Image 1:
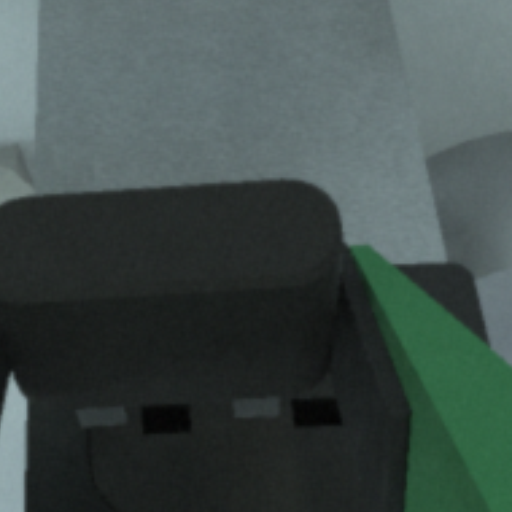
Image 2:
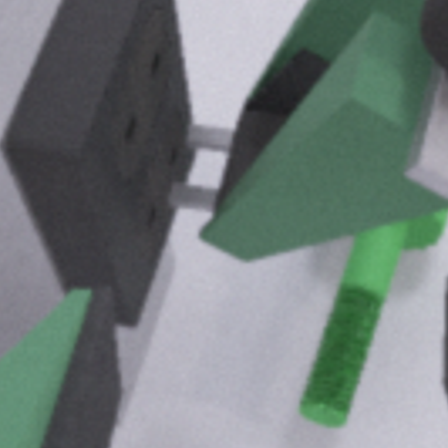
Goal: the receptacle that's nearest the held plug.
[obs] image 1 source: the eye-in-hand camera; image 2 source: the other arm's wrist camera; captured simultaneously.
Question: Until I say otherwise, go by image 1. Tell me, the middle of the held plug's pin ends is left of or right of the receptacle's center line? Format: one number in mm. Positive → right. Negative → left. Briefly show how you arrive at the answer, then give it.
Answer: Tip at [179, 410], receptacle at [241, 415]
Gap along the axis ≈ 2.7 mm
Pushed straight in, it lands at [179, 419]
Its miss has a component of 62.0 px left
Scale that way ≈ 6.85 px/mm
Offset = 62.0 / 6.85 = 9.1 mm
Answer: -9.1
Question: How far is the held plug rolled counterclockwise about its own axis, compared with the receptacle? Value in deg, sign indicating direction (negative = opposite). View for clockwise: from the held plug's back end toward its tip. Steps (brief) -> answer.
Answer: Across its tip, its midline runs from [81, 416] to [277, 404]
Matched to the receptacle, that would run from [81, 417] to [277, 403]
So it's rolled about 1° clockwise
Answer: -1
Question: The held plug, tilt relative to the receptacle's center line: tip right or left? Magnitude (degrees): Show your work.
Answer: Tip at [179, 410]
30 mm back along its center line: [164, 302]
If it were straight, that would be at [176, 287]
The difference has a component of 11.7 px left
At about 8.14 px/mm, that's 11.7 / 8.14 = 1.4 mm
Its back end leans asin(1.4 / 30) = 3° that way, so its tip points right
Answer: Right, 3°
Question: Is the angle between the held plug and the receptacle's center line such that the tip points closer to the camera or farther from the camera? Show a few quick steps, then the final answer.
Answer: Tip at [179, 410]
30 mm back along its center line: [164, 302]
If it were straight, that would be at [176, 287]
The difference has a component of 14.5 px closer to the camera
At about 6.61 px/mm, that's 14.5 / 6.61 = 2.2 mm
Its back end leans asin(2.2 / 30) = 4° that way, so its tip points farther from the camera
Answer: Farther
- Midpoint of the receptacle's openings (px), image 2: [162, 187]
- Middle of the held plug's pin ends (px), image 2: [179, 164]
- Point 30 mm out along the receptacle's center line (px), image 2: [256, 208]
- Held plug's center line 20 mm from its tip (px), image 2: [241, 172]
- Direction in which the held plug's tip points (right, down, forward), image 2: [-0.97, -0.16, 0.16]
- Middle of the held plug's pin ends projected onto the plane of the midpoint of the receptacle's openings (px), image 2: [171, 162]
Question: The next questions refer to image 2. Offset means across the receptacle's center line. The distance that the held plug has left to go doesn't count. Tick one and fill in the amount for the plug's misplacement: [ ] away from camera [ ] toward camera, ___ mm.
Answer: Away from camera, 4.4 mm
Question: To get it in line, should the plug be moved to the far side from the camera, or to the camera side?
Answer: To the camera side, 4.4 mm.
